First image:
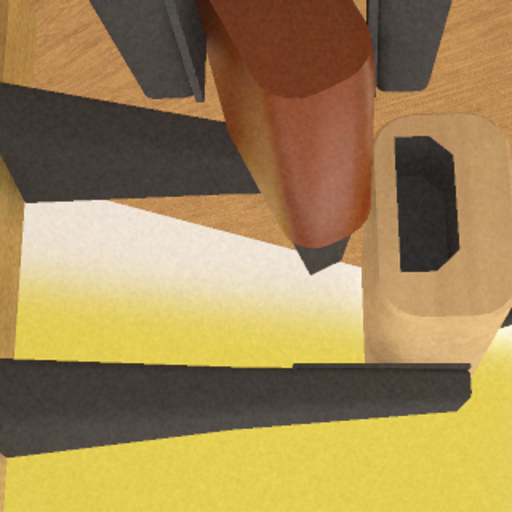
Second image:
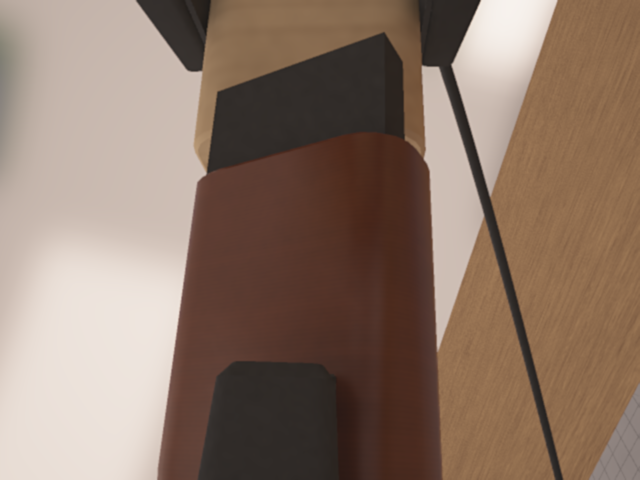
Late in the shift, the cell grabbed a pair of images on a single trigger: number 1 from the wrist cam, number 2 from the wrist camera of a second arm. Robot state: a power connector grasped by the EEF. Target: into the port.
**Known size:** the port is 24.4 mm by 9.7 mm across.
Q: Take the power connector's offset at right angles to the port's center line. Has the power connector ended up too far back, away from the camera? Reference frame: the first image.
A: No

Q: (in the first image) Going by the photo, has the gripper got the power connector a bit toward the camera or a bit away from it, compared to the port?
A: A bit toward the camera, 1.7 mm.

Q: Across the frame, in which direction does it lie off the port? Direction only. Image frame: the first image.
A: left

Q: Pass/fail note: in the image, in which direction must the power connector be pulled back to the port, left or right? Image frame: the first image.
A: Right

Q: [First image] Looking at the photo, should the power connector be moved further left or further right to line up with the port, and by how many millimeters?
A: Further right, 20.3 mm

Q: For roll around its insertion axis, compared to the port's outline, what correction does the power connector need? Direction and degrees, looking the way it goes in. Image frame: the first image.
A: Clockwise 26°
